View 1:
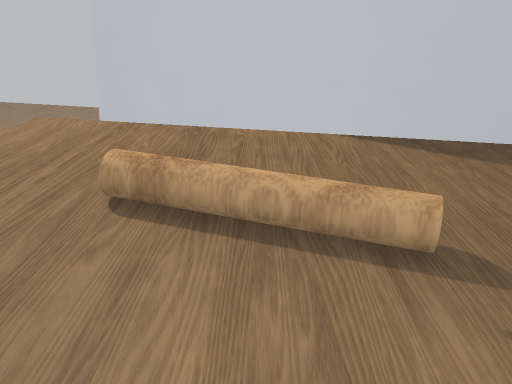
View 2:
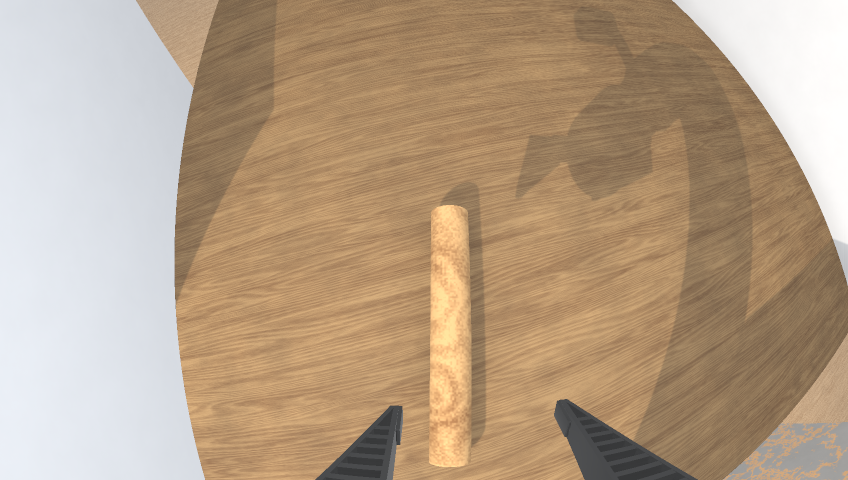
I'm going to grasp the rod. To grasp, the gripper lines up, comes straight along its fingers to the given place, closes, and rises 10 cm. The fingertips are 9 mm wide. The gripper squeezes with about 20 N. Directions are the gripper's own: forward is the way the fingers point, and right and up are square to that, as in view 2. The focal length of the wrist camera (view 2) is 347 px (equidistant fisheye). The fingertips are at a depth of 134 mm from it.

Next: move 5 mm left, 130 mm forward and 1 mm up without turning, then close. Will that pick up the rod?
No.
